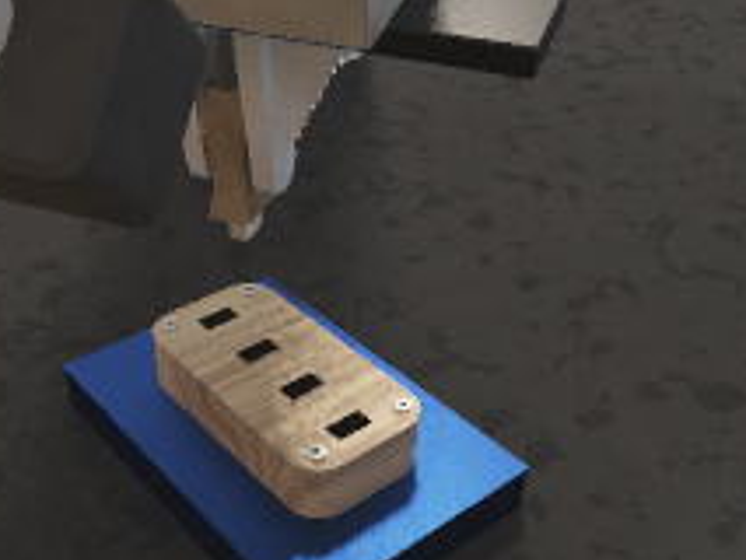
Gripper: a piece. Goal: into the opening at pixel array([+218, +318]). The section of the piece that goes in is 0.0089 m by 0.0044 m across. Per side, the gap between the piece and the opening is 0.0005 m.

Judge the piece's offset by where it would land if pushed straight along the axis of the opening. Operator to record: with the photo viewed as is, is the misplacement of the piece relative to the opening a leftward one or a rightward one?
Rightward
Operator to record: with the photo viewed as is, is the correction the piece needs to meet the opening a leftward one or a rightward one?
Leftward
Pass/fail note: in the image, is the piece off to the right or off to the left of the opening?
Off to the right
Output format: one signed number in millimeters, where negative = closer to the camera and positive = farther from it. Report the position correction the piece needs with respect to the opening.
-3.3
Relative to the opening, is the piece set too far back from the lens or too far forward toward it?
Too far back from the lens, 3.3 mm.
